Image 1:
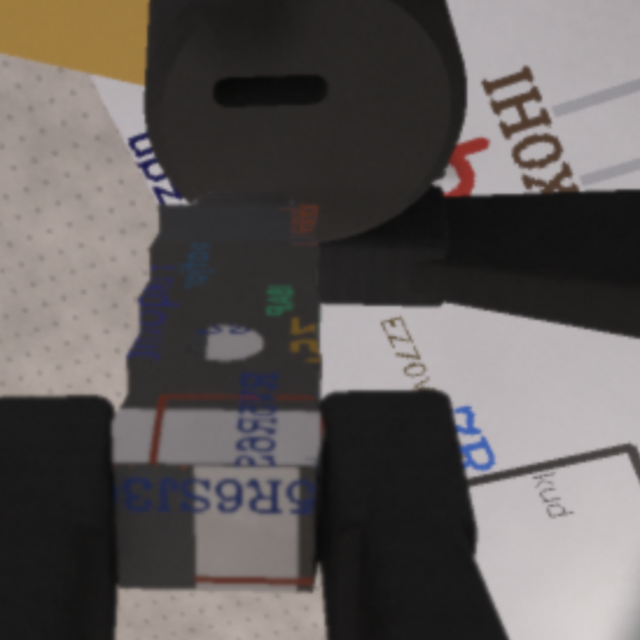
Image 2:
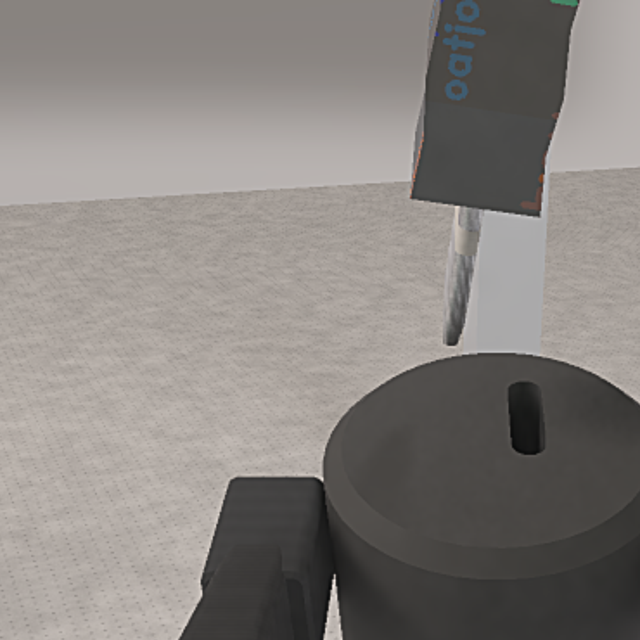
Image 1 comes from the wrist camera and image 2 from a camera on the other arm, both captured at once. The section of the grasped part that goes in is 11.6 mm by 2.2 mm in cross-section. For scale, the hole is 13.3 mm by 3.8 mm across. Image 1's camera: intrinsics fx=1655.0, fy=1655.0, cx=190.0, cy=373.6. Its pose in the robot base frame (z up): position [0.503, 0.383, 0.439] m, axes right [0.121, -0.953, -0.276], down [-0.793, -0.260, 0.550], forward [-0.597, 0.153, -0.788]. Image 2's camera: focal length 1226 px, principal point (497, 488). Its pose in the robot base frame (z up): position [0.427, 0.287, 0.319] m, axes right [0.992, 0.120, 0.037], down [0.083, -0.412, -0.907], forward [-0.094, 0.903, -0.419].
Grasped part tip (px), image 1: (244, 197)
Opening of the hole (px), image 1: (270, 91)
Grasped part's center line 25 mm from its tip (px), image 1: (235, 291)
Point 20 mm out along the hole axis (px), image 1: (277, 180)
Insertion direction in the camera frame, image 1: [0.00, -0.60, 0.80]
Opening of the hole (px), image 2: (526, 416)
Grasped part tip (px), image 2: (450, 325)
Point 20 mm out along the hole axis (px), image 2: (530, 255)
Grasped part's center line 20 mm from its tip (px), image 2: (479, 145)
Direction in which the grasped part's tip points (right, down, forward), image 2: [-0.16, 0.78, 0.60]
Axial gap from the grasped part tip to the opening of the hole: 10 mm
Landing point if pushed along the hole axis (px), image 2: (452, 399)
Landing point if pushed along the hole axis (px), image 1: (242, 154)
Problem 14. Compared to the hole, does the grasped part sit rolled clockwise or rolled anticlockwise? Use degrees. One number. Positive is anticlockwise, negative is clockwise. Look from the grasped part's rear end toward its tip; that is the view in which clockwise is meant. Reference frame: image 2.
-1
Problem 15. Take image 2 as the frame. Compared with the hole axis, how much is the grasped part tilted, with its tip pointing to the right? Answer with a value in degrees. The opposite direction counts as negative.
-9
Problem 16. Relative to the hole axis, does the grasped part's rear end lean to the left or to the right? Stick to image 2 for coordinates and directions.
Right
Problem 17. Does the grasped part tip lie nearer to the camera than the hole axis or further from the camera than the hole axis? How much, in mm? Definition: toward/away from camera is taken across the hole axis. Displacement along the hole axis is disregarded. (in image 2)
Further, 3 mm
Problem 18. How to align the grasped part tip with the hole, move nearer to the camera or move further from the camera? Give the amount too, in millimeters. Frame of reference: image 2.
Nearer, 3 mm
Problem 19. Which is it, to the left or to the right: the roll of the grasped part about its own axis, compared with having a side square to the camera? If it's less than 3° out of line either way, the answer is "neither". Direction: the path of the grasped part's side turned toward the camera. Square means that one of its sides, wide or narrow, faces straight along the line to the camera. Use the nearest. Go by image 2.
Right
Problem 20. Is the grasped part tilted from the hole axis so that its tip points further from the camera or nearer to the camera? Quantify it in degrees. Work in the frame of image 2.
Nearer, 3°
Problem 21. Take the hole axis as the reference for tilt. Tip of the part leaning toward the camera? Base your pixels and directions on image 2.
Yes
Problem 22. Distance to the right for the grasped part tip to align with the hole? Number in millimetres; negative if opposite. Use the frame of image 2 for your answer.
8
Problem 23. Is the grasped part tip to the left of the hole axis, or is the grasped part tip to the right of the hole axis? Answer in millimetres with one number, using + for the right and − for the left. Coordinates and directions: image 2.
-8
